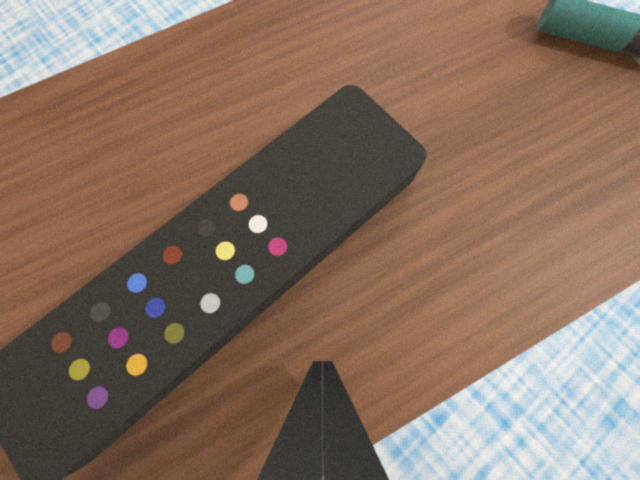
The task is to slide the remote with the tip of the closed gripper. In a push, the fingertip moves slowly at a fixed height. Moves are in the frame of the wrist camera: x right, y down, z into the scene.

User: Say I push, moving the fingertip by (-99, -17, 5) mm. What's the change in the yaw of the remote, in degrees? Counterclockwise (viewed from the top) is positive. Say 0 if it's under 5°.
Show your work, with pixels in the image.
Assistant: The push goes from (322, 372) to (62, 321).
In the image, it goes mostly left.
The center of mass is at (224, 262).
The push's line passes below the center of mass.
Pushing left, below the center of mass, turns it clockwise.
Answer: -25
